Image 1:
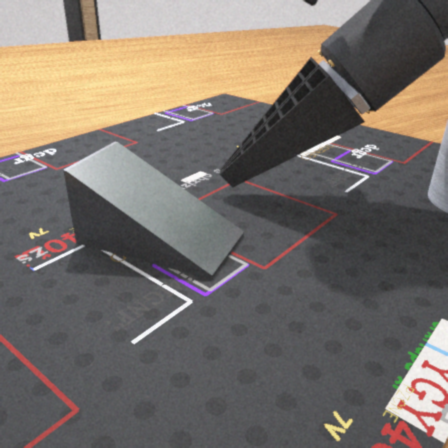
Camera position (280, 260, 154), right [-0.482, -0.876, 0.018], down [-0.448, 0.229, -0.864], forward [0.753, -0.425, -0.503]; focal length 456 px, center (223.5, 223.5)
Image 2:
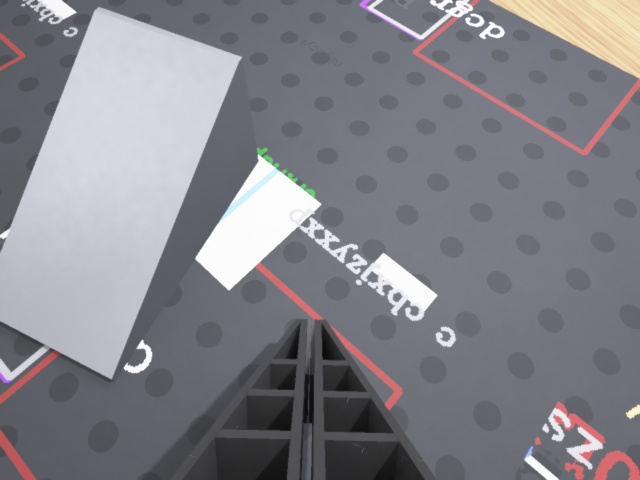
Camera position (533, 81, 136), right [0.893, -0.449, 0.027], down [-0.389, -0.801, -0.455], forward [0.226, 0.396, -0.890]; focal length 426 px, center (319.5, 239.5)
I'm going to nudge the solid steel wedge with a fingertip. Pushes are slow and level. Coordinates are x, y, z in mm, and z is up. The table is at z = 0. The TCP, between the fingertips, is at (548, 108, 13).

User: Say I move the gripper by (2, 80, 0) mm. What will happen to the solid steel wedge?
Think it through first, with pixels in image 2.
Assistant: The push goes from (310, 341) to (219, 142).
In image 2, it goes mostly up.
The center of mass is at (141, 173). Projected to the push's height, it's at (145, 180).
The push's line passes right of the center of mass.
Pushing up, right of the center of mass, turns it counterclockwise.
Answer: It slides, and turns counterclockwise by about 20° (seen from above).
